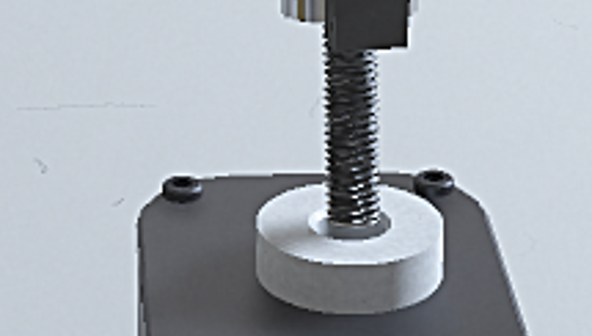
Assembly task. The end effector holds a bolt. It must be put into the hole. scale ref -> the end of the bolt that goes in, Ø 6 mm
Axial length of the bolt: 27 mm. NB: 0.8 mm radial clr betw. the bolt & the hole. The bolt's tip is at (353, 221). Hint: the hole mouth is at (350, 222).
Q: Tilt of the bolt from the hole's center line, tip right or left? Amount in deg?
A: right, 2°
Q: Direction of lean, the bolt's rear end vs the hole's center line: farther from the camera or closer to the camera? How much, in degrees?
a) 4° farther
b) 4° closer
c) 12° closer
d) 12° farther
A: d
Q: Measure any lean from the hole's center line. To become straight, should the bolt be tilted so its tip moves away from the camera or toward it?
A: It should be tilted so its tip moves away from the camera.
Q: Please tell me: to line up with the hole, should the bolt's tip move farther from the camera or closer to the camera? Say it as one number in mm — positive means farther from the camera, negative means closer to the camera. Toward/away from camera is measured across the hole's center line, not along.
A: 1.3
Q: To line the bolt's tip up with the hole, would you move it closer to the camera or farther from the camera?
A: farther
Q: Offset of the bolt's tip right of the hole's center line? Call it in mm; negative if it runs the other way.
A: 0.3
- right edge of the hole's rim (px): (385, 223)
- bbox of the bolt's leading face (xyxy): [326, 215, 380, 228]
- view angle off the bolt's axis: 76°
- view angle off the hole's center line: 64°
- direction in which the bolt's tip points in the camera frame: [0.04, 0.98, 0.22]
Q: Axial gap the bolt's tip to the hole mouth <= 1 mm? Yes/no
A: yes
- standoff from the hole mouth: 0.7 mm
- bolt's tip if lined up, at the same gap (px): (350, 216)
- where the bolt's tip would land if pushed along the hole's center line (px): (353, 227)
